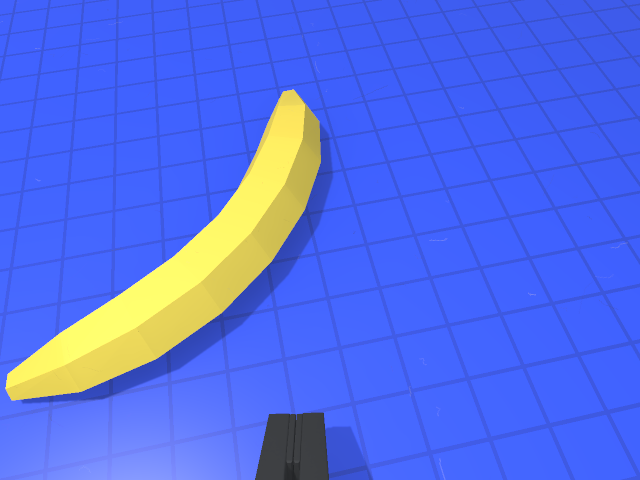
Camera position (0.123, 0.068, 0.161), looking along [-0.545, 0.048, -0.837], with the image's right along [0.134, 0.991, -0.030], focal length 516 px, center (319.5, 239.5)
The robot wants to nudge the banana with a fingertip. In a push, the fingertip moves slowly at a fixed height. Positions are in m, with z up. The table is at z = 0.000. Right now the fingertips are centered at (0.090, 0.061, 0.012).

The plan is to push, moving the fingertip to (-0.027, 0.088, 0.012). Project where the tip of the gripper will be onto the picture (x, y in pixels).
(330, 126)

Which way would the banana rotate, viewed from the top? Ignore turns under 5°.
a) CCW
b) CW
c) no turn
c
